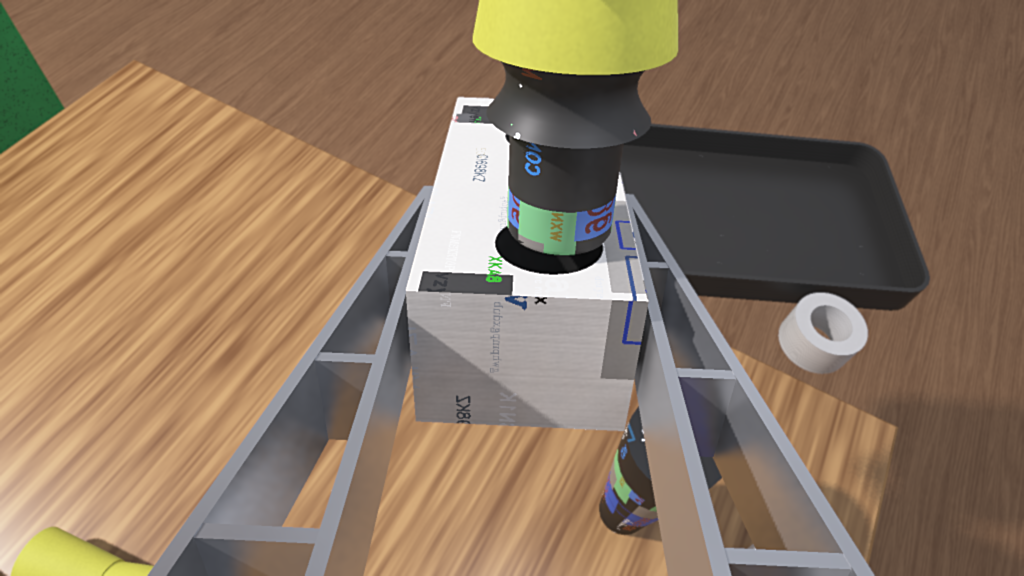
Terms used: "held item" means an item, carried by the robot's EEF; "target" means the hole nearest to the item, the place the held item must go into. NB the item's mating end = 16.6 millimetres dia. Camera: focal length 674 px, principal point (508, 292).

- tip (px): (558, 227)
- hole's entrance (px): (548, 244)
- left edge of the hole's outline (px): (495, 240)
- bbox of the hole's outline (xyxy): [494, 216, 603, 274]
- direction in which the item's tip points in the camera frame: [-0.03, 0.81, 0.59]
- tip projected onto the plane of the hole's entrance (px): (557, 238)
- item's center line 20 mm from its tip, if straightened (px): (568, 106)
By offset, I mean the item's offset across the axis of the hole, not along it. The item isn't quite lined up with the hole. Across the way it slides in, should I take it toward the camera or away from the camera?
toward
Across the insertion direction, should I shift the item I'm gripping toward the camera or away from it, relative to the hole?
I should shift it toward the camera.
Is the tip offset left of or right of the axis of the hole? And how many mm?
1.4 mm right
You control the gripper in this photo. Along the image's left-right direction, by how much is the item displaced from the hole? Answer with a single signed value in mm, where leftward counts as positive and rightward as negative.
-1.4 mm
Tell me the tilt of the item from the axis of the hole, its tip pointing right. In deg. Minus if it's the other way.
0
